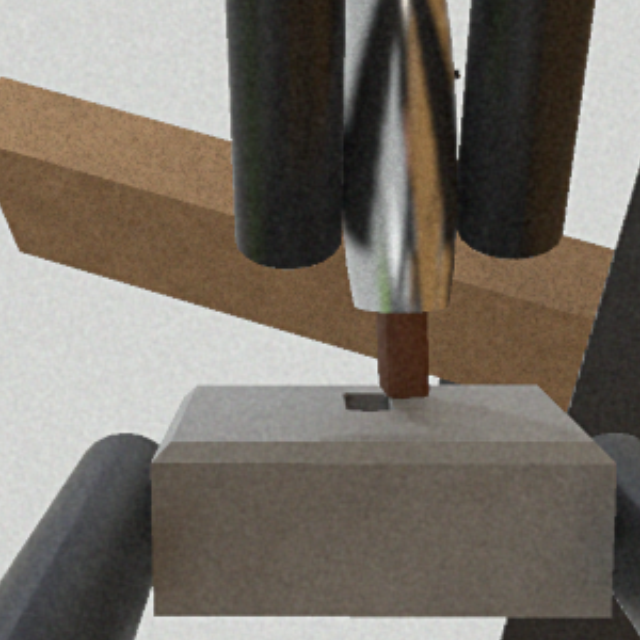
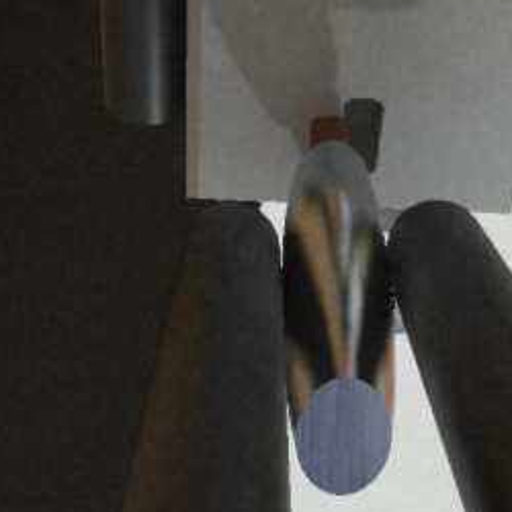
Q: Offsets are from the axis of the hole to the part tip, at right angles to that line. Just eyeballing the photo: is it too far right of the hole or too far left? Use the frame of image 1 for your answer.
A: It's too far right.
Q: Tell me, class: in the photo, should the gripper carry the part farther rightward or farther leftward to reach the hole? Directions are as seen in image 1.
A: It should carry it farther leftward.
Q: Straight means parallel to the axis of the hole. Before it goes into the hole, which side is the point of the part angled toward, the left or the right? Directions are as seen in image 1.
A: It's angled toward the right.
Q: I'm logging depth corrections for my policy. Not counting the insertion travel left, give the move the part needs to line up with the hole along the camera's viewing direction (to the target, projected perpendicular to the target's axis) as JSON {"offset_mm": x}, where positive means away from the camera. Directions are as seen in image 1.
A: {"offset_mm": -1.7}
